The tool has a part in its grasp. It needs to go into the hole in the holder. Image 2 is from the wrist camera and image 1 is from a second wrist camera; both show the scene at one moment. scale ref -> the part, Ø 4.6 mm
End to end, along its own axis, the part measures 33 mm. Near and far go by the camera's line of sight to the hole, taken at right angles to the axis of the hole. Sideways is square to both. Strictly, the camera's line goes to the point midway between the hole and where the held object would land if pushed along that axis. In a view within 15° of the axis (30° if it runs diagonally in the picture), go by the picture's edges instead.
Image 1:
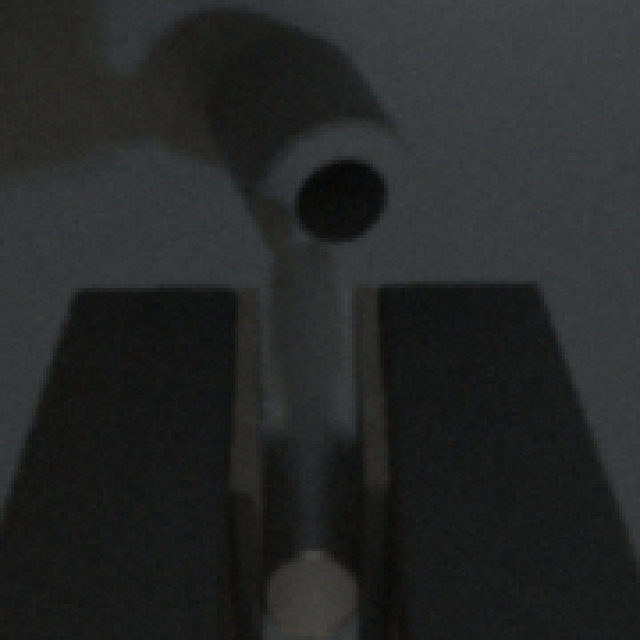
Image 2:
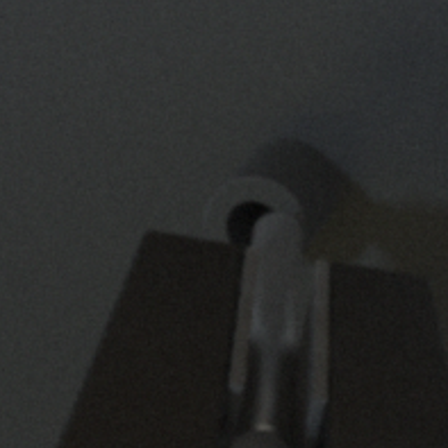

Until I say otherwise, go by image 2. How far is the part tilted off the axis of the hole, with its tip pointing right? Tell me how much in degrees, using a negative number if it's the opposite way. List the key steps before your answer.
Tip at [278, 233]
30 mm back along its center line: [262, 427]
If it were straight, that would be at [166, 375]
The difference has a component of 91.3 px right
At about 12.93 px/mm, that's 91.3 / 12.93 = 7.1 mm
Its back end leans asin(7.1 / 30) = 14° that way, so its tip points left
=> -14
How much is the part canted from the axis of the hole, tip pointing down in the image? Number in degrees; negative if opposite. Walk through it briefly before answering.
Tip at [278, 233]
30 mm back along its center line: [262, 427]
If it were straight, that would be at [166, 375]
The difference has a component of 48.2 px down in the image
At about 12.69 px/mm, that's 48.2 / 12.69 = 3.8 mm
Its back end leans asin(3.8 / 30) = 7° that way, so its tip points up in the image
=> -7
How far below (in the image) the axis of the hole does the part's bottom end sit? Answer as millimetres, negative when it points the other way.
-1.5
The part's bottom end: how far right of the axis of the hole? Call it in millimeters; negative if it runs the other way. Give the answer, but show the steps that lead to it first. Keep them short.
Tip at [278, 233], hole at [254, 229]
Gap along the axis ≈ 4.3 mm
Pushed straight in, it lands at [290, 218]
Its miss has a component of 36.9 px right
Scale that way ≈ 10.0 px/mm
Offset = 36.9 / 10.0 = 3.7 mm
=> +3.7
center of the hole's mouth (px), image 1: [341, 201]
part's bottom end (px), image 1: [306, 275]
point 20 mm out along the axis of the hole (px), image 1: [445, 377]
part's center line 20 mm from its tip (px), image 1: [309, 449]
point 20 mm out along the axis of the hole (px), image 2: [184, 312]
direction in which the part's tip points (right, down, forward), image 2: [0.00, -0.26, 0.97]
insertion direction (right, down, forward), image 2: [0.24, -0.13, 0.96]
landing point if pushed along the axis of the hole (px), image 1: [288, 240]
